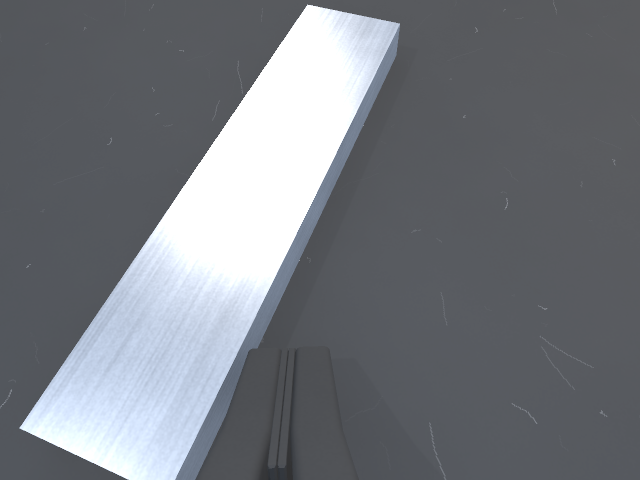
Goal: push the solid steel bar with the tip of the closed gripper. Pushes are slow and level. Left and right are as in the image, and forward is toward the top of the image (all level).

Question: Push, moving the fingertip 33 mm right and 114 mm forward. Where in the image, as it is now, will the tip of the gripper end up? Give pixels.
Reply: (383, 81)

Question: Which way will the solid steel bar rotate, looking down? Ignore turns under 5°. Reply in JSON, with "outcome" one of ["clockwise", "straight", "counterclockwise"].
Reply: {"outcome": "straight"}

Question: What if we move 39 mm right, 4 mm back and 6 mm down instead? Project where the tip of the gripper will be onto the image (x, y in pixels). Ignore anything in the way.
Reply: (435, 389)
